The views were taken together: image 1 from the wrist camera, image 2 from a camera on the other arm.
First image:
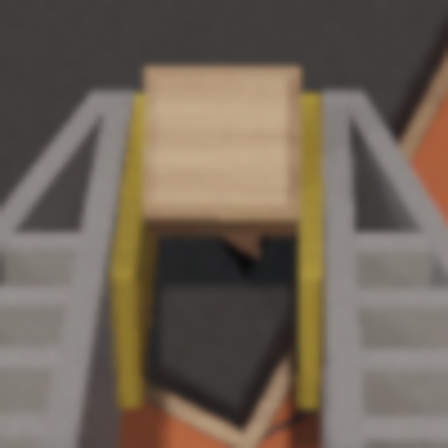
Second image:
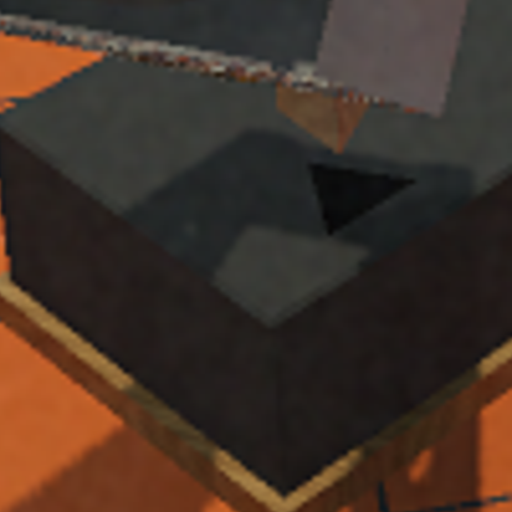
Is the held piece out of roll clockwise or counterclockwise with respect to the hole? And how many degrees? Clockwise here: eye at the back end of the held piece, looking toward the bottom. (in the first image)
Counterclockwise, 28°
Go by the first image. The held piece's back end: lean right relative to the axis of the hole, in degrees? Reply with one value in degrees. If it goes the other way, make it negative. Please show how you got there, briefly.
Bottom at [230, 208]
20 mm back along its center line: [224, 160]
If it were straight, that would be at [224, 160]
The difference has a component of 0.0 px left
At about 11.7 px/mm, that's 0.0 / 11.7 = 0.0 mm
Its back end leans asin(0.0 / 20) = 0° that way
Answer: 0
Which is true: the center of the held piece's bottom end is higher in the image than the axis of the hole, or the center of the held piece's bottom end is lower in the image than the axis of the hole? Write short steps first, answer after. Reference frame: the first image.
Bottom at [230, 208], hole at [243, 213]
Gap along the axis ≈ 10.3 mm
Pushed straight in, it lands at [233, 230]
Its miss has a component of 16.7 px toward the bottom of the picture
Scale that way ≈ 9.87 px/mm
Offset = 16.7 / 9.87 = 1.7 mm
Answer: Lower
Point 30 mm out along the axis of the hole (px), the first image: [236, 141]
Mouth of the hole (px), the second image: [351, 192]
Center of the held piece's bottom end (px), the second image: [330, 119]
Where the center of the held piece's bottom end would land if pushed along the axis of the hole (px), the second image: [335, 201]
